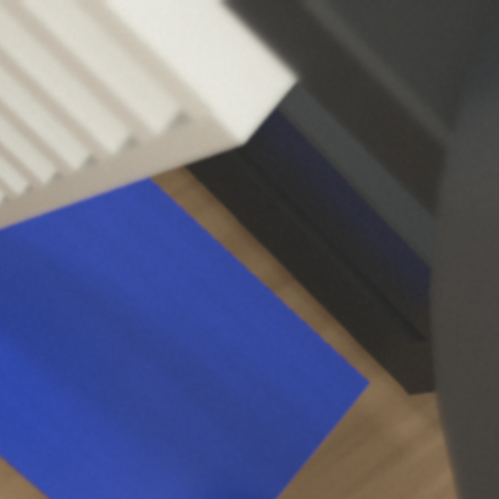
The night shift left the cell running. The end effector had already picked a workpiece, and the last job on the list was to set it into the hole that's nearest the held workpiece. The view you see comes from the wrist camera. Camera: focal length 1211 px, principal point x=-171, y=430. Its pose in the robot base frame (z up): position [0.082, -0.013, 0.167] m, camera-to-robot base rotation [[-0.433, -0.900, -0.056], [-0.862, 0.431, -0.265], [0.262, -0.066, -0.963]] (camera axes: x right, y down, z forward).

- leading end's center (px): x=217, y=244
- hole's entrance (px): x=275, y=193
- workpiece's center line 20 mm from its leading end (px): x=132, y=346
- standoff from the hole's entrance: 0.90 cm
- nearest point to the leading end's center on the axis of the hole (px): x=241, y=237
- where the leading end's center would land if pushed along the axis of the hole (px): x=251, y=201
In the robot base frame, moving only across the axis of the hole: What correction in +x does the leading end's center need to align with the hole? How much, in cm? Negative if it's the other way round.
-0.02
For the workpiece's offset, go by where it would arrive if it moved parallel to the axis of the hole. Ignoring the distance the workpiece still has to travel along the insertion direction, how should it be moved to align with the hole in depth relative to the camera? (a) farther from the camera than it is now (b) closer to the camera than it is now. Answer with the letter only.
b
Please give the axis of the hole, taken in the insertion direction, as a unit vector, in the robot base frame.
[0.39, -0.92, 0.00]
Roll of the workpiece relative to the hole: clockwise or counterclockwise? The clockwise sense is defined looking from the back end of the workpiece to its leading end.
counterclockwise
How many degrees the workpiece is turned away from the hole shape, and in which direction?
2° counterclockwise
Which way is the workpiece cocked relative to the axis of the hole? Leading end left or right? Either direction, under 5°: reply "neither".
neither
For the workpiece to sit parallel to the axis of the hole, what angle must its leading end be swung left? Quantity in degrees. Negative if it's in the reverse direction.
1
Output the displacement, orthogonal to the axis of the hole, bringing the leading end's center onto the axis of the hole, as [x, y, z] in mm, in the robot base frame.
[-0.2, -0.1, 5.7]
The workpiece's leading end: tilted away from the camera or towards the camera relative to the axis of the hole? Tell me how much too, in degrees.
10° towards
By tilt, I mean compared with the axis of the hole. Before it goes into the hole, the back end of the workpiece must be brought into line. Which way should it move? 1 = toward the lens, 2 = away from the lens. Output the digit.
1
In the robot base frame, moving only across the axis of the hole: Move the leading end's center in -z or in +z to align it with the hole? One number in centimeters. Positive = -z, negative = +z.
-0.57
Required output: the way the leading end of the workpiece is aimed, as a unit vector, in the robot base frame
[0.41, -0.90, 0.17]
